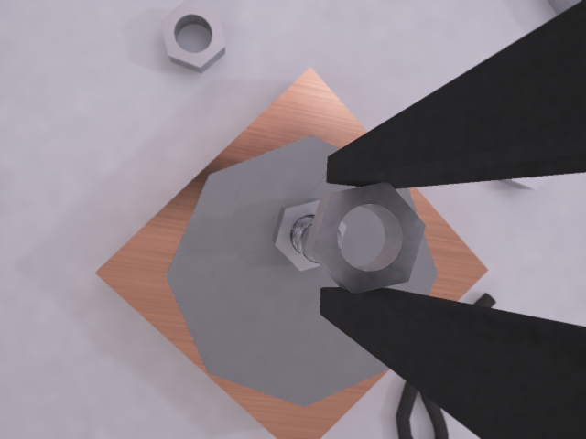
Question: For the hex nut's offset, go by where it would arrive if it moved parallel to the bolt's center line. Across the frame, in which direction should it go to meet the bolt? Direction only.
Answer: left
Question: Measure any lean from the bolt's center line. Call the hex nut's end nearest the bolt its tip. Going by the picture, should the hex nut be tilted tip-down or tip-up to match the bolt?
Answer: tip-up
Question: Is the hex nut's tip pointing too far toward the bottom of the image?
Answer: Yes
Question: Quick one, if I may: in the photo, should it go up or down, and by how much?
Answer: Down, 5.3 mm
